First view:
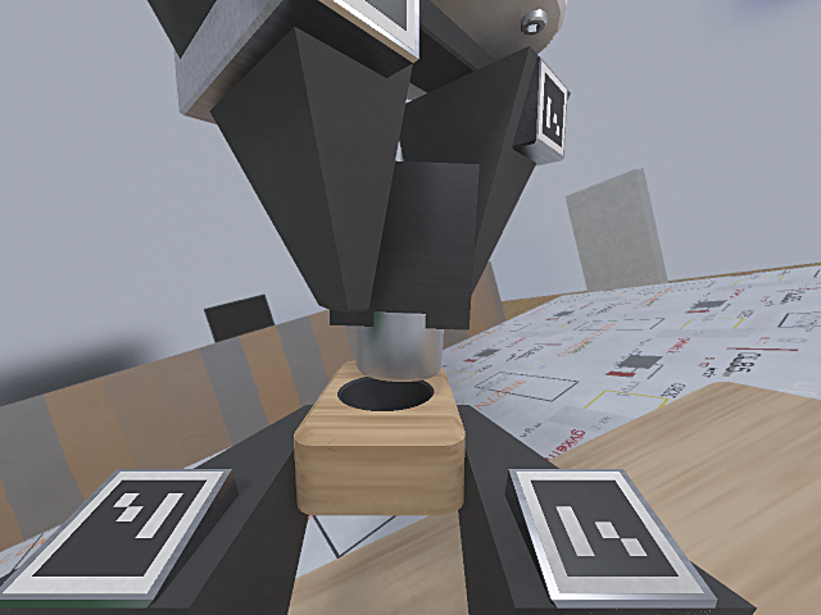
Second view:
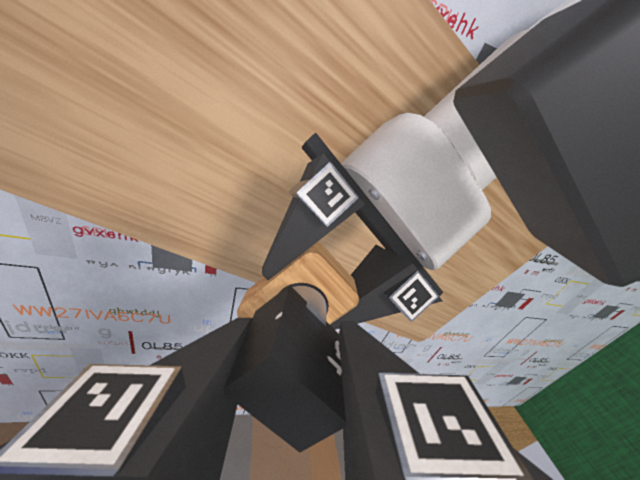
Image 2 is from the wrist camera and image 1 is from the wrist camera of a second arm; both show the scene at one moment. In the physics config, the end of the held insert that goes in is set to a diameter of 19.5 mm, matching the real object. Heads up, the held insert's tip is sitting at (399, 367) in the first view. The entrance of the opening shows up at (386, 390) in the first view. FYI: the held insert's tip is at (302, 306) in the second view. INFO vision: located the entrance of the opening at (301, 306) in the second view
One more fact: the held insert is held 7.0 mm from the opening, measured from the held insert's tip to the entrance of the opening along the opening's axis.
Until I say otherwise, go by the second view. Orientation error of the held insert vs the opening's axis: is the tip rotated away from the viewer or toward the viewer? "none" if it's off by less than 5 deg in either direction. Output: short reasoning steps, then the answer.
Tip at (302, 306)
30 mm back along its center line: (292, 366)
If it were straight, that would be at (294, 369)
The difference has a component of 2.2 px toward the viewer
At about 2.6 px/mm, that's 2.2 / 2.6 = 0.8 mm
Its tail end leans asin(0.8 / 30) = 2° that way, so its tip points away from the viewer
So: none
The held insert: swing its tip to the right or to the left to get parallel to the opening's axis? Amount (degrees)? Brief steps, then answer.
Tip at (302, 306)
30 mm back along its center line: (292, 366)
If it were straight, that would be at (294, 369)
The difference has a component of 2.4 px to the left
At about 3.48 px/mm, that's 2.4 / 3.48 = 0.7 mm
Its tail end leans asin(0.7 / 30) = 1° that way, so its tip points to the right
So: 1 deg left
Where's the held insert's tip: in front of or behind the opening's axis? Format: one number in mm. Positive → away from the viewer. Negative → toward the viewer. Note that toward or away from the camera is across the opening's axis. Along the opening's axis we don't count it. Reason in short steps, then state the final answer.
The second view: tip at (302, 306), opening at (301, 306)
The first view: tip at (399, 367), opening at (386, 390)
Let g be the gap along the axis, d the offset away from the second view's camera, and s the offset to the right in the second view
s ≈ 0.1 mm
In the second view it looks 0.1 mm out along the axis: 0.59 g + 0.81 d = 0.1
In the first view it looks 5.0 mm out along the axis: 0.93 g + 0.29 d - 0.23 s = 5.0
Solving: g = 6.9 mm, d = -4.9 mm
So: -4.9
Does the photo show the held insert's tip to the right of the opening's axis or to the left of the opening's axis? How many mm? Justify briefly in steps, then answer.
Tip at (302, 306), opening at (301, 306)
Gap along the axis ≈ 7.0 mm
Pushed straight in, it lands at (303, 296)
Its miss has a component of 0.3 px to the right
Scale that way ≈ 2.35 px/mm
Offset = 0.3 / 2.35 = 0.1 mm
So: 0.1 mm right
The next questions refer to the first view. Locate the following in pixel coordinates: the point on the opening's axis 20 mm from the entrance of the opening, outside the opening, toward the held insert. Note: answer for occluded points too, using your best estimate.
(385, 308)
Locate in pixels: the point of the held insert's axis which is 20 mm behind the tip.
(401, 279)
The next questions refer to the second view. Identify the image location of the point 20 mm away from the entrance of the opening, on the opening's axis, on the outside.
(297, 340)
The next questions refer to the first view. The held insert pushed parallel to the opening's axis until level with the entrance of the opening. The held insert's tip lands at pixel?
(399, 396)
